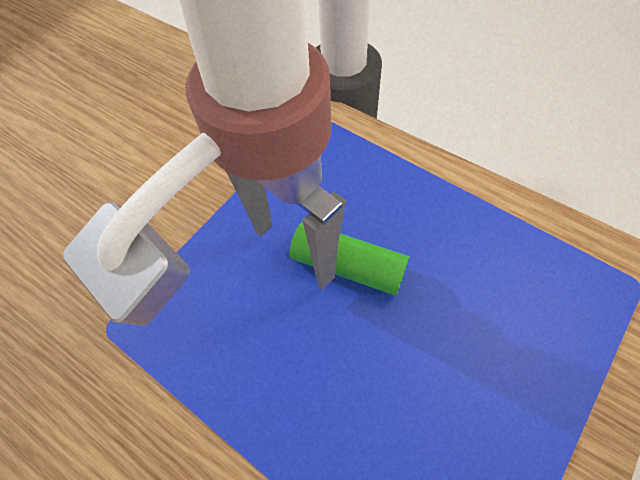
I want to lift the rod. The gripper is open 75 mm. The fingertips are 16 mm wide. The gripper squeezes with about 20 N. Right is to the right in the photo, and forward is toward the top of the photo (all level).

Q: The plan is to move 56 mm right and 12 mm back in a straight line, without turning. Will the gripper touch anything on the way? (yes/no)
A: yes
